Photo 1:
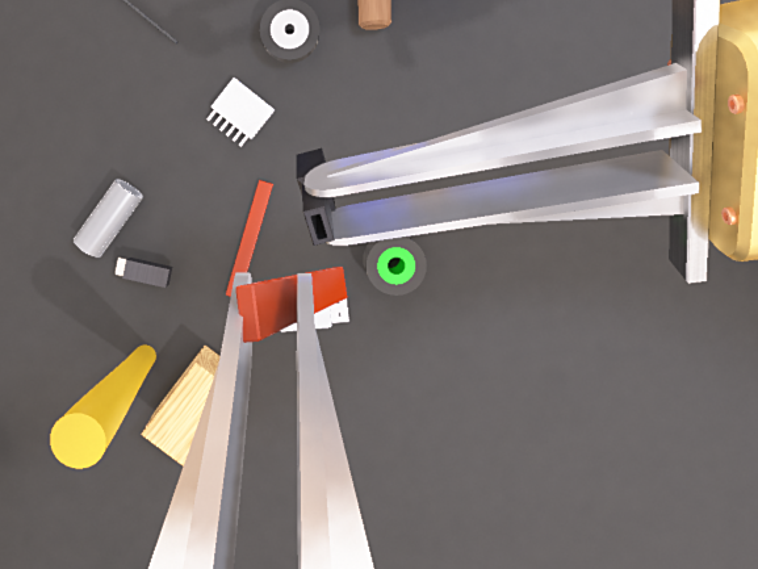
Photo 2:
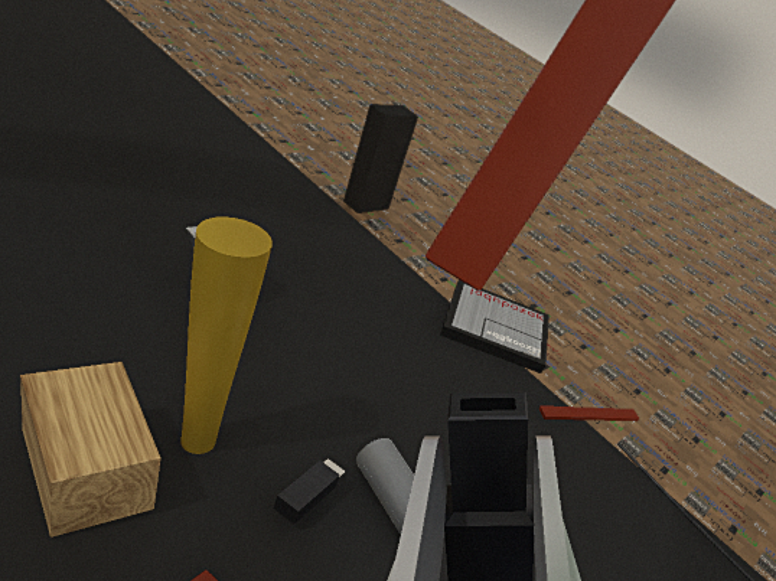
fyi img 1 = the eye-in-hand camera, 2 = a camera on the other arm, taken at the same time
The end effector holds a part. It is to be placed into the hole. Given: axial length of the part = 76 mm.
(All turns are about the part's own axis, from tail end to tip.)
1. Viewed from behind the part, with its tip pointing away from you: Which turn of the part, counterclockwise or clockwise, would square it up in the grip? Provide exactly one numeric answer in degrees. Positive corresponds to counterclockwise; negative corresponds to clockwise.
-9
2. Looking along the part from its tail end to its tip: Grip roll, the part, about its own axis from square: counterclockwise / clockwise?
counterclockwise
